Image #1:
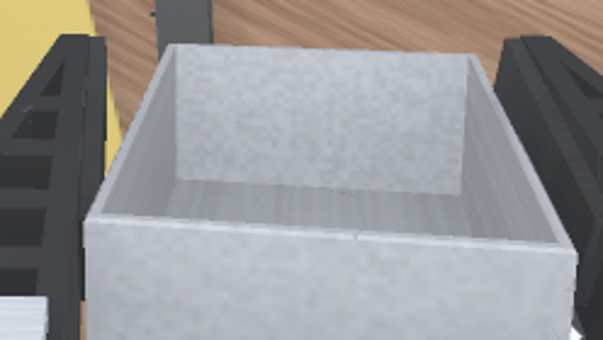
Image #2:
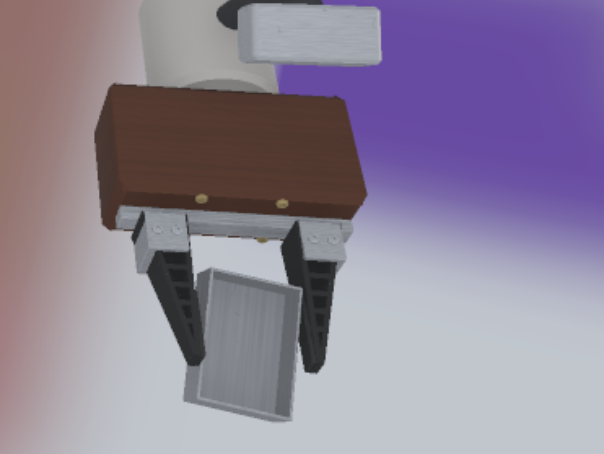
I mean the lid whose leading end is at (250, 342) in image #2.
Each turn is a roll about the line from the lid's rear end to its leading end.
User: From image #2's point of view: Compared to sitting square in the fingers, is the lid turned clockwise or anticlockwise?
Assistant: Clockwise
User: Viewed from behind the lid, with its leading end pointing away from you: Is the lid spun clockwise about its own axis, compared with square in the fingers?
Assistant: No
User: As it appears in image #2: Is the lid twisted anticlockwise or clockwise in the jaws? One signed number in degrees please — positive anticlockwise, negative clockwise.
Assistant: -9.0
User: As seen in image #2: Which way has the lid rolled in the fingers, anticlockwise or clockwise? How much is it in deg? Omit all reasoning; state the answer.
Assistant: Clockwise, 9.0°
